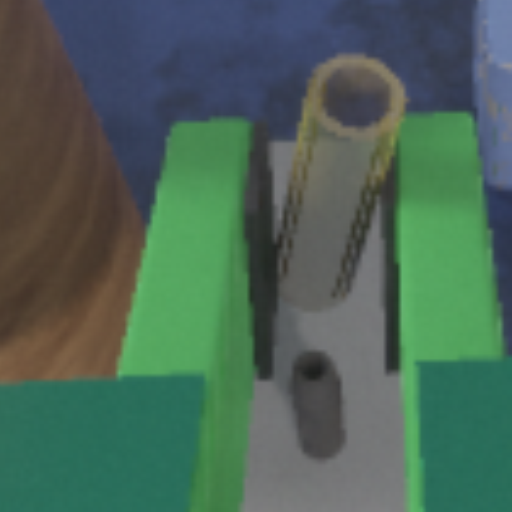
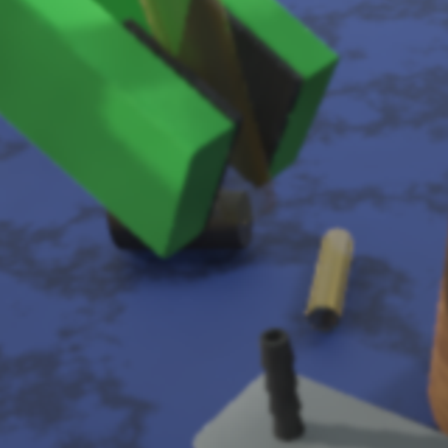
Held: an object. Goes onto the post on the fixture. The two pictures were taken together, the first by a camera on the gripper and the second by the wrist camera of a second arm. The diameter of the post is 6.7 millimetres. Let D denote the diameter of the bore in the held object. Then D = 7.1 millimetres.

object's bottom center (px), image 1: [312, 275]
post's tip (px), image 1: [313, 368]
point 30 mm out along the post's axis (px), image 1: [299, 260]
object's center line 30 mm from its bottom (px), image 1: [345, 144]
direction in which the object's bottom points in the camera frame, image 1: [-0.24, 0.53, 0.82]
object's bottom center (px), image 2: [246, 205]
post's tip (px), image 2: [273, 336]
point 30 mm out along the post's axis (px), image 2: [248, 178]
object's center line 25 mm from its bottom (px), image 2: [195, 41]
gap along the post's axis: 26.3 mm
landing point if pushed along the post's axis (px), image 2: [269, 340]
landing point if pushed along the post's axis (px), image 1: [323, 367]
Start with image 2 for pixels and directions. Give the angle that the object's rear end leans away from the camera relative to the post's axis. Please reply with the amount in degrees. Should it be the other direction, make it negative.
-6.0
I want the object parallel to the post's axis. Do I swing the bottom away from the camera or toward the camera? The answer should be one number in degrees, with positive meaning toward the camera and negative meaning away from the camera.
6.0
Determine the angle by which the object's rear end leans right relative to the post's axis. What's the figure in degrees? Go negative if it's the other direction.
-7.1
